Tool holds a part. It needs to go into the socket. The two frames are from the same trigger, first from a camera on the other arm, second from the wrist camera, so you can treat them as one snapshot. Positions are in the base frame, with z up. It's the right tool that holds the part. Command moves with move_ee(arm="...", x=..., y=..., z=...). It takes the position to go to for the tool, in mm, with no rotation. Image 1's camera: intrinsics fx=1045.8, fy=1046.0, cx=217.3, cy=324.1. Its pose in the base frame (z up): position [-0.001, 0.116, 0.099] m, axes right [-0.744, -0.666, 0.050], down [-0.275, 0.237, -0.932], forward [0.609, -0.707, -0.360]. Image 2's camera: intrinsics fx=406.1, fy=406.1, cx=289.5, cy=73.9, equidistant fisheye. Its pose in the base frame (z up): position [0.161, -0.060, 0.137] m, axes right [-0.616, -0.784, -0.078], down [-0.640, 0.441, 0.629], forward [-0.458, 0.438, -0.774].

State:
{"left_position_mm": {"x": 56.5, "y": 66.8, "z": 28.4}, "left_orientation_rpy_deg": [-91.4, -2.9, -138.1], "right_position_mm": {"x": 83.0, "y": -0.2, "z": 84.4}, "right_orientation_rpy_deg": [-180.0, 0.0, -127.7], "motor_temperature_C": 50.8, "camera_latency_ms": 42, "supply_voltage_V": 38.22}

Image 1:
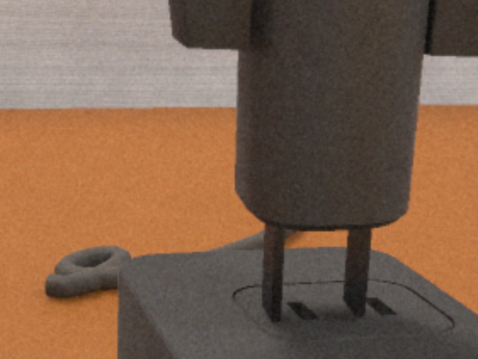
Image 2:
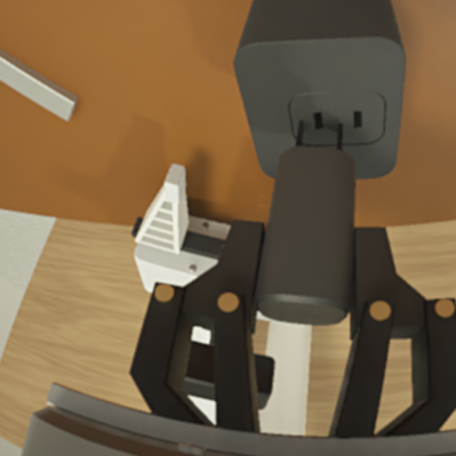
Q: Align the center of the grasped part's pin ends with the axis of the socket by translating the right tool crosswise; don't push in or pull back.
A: move_ee(arm="right", x=82.1, y=-6.3, z=84.4)

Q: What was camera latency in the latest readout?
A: 42 ms
